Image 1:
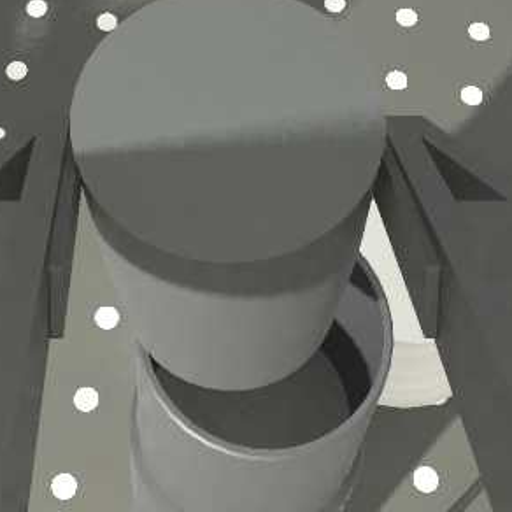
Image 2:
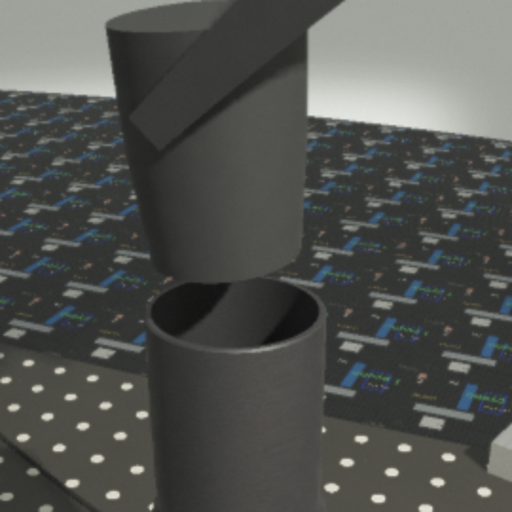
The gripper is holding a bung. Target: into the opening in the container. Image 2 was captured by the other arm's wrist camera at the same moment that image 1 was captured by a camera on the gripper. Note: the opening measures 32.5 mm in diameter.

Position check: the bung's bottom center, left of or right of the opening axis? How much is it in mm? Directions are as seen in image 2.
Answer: left, 1.6 mm
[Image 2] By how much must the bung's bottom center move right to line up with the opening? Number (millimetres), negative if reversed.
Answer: +1.6
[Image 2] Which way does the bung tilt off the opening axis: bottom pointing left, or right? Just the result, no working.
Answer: right
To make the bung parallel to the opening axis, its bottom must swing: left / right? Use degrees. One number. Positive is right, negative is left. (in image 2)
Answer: -4
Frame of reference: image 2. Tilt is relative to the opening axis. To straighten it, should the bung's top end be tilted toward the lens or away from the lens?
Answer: Away from the lens, 2 degrees.
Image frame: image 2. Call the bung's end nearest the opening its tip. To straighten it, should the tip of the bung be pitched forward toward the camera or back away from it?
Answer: The tip should be pitched forward toward the camera.
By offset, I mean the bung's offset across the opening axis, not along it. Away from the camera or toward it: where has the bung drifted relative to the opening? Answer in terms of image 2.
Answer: Toward it
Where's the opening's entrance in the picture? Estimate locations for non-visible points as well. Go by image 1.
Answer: [264, 326]
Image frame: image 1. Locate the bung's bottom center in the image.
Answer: [230, 285]
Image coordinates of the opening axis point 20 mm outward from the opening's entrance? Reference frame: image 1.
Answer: [273, 272]
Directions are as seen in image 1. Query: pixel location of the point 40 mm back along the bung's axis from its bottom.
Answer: [227, 128]
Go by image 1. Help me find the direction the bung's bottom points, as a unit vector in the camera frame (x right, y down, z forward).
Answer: [0.05, 0.63, 0.77]
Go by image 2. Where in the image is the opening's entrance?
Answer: [235, 308]
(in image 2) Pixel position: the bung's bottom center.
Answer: [225, 250]
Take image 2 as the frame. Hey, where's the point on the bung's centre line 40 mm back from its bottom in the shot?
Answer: [207, 30]
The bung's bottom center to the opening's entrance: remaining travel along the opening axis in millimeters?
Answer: 13.9 mm
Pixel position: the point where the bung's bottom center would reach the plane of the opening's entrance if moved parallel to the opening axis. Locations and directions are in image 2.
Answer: [226, 320]
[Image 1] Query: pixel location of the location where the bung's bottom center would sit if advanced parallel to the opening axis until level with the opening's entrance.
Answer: [226, 322]
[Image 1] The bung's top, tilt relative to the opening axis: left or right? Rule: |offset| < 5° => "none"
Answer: none
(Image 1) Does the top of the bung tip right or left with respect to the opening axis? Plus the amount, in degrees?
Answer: left, 3°
